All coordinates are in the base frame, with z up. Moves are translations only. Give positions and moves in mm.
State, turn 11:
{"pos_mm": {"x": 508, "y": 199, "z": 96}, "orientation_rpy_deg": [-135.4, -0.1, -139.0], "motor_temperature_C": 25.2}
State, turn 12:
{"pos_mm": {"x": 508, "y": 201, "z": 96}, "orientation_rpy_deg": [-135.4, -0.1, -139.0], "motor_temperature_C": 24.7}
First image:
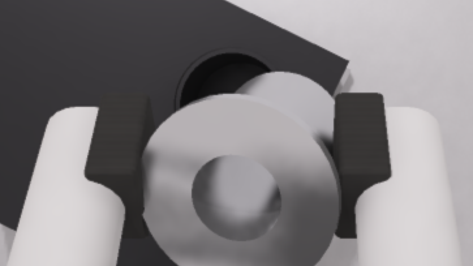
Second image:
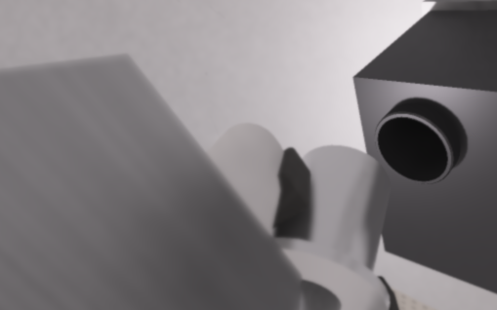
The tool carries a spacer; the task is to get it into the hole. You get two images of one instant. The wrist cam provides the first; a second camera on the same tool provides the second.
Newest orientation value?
[-135.4, -0.1, -139.0]
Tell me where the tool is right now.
{"x": 508, "y": 201, "z": 96}
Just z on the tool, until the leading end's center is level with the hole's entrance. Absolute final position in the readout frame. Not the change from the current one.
{"x": 508, "y": 201, "z": 67}
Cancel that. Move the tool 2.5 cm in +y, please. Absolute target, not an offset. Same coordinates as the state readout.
{"x": 508, "y": 226, "z": 96}
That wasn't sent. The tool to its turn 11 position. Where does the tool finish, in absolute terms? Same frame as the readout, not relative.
{"x": 508, "y": 199, "z": 96}
